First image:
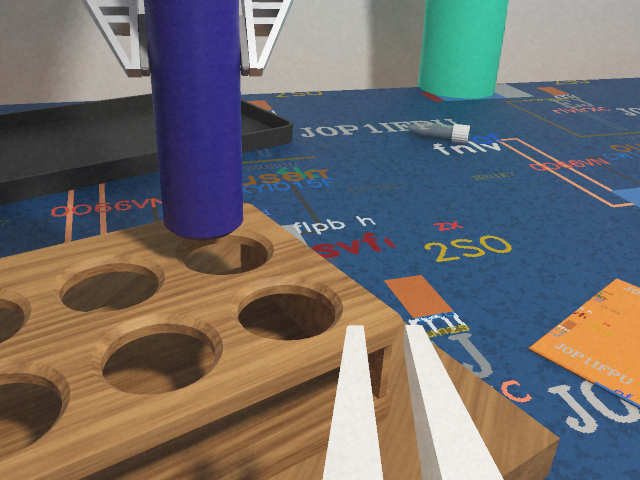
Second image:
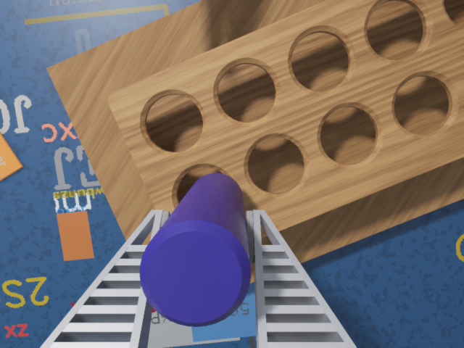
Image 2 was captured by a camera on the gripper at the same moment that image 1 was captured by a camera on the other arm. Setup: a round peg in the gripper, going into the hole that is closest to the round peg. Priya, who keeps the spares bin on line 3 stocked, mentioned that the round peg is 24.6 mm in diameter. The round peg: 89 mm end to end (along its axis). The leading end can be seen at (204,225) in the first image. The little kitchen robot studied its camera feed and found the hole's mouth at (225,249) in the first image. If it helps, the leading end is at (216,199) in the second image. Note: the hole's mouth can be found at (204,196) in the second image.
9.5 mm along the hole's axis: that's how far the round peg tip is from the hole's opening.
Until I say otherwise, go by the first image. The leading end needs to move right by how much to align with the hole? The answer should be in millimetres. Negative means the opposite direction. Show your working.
Leading end at (204,225), hole at (225,249)
Gap along the axis ≈ 9.5 mm
Pushed straight in, it lands at (205,251)
Its miss has a component of 19.5 px left
Scale that way ≈ 3.12 px/mm
Offset = 19.5 / 3.12 = 6.2 mm
Answer: 6.2
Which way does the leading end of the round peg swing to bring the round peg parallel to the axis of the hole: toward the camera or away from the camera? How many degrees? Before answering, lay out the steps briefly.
If it were straight, the round peg would be seen about 63° from end-on
It's seen about 63° from end-on
Its tail end leans 63 - 63 = 0°
Answer: 0 degrees
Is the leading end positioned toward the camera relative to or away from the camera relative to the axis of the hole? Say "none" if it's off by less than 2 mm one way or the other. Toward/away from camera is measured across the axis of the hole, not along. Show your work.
Leading end at (204,225), hole at (225,249)
Gap along the axis ≈ 9.5 mm
Pushed straight in, it lands at (205,251)
Its miss has a component of 1.0 px toward the camera
Scale that way ≈ 1.5 px/mm
Offset = 1.0 / 1.5 = 0.7 mm
Answer: none
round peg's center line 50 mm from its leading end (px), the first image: (195,63)
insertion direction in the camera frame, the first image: [-0.04, 0.88, 0.47]
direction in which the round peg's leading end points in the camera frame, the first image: [-0.04, 0.88, 0.47]
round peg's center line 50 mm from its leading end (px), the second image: (208,228)
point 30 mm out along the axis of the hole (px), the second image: (198,209)
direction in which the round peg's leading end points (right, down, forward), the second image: [0.00, -0.11, 0.99]
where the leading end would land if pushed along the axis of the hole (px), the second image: (217,195)
